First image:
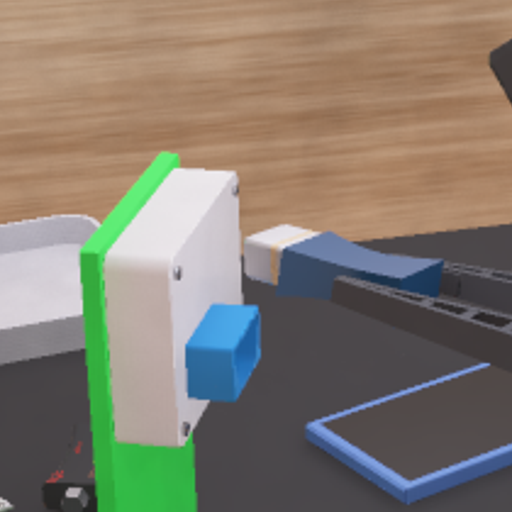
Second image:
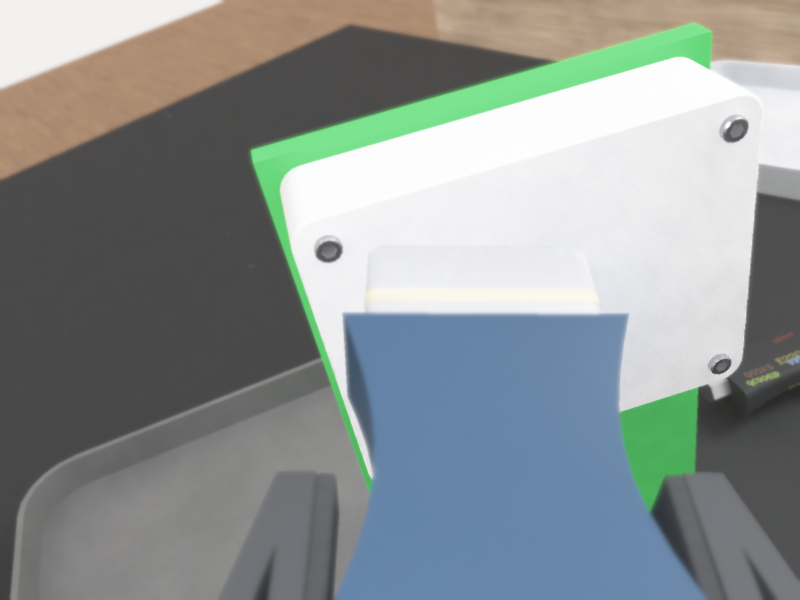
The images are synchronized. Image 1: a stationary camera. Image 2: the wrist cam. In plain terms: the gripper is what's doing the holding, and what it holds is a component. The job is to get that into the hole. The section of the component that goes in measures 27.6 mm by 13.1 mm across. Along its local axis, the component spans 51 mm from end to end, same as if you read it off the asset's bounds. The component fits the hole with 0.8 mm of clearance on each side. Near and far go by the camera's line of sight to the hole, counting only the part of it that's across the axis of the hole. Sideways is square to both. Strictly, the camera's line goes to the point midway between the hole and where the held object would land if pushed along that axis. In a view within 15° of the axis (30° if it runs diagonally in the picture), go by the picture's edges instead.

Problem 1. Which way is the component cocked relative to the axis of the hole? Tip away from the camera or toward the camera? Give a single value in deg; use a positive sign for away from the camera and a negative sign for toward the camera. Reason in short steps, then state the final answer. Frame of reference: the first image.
If it were straight, the component would be seen about 77° from end-on
It's seen about 66° from end-on
Its tail end leans 77 - 66 = 11° toward the camera, so its tip points away from the camera
=> 11

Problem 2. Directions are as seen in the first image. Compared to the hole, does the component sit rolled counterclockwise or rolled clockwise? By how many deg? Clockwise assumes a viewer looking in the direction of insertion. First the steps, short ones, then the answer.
Across its tip, its midline runs from (258, 271) to (264, 231)
Matched to the hole, that would run from (260, 270) to (262, 232)
So it's rolled about 11° clockwise
=> Clockwise, 11°

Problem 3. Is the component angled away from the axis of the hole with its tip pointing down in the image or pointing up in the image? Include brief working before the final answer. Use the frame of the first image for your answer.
Tip at (261, 251)
50 mm back along its center line: (416, 292)
If it were straight, that would be at (429, 262)
The difference has a component of 30.7 px down in the image
At about 3.48 px/mm, that's 30.7 / 3.48 = 8.8 mm
Its tail end leans asin(8.8 / 50) = 10° that way, so its tip points up in the image
=> Up

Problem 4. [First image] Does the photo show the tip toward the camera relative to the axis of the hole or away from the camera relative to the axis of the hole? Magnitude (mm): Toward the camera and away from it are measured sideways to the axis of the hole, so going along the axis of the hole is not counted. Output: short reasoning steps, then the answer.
The first image: tip at (261, 251), hole at (247, 353)
The second image: tip at (472, 282), hole at (518, 425)
Let g be the gap along the axis, d the offset away from the first image's camera, and s the offset downward in the first image
s ≈ -30.8 mm
In the first image it looks 1.8 mm out along the axis: 0.97 g + 0.23 d + 0.01 s = 1.8
In the second image it looks 3.2 mm across the axis (right is positive): 0.8 d - 0.6 s = 3.2
Solving: g = 6.7 mm, d = -19.1 mm
=> Toward, 19.1 mm

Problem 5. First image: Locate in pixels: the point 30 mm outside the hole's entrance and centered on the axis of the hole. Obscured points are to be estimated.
(343, 361)

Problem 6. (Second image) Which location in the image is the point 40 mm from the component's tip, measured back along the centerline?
(503, 559)

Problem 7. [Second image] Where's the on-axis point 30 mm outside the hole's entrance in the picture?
(593, 575)

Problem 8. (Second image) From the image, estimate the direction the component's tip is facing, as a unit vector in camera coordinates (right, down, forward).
[0.00, -0.66, 0.75]

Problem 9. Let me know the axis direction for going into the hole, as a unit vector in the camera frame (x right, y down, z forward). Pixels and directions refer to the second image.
[-0.22, -0.54, 0.81]

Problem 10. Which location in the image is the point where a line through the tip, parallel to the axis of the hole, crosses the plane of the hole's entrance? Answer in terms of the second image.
(458, 257)

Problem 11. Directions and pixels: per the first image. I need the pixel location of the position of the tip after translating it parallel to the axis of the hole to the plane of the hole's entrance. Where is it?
(239, 250)

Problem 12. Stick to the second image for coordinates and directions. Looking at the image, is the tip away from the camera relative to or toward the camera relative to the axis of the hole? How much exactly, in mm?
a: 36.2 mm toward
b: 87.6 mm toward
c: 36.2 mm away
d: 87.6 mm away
a

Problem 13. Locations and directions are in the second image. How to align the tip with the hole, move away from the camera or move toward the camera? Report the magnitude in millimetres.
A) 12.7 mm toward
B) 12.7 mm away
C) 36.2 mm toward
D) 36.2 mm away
D
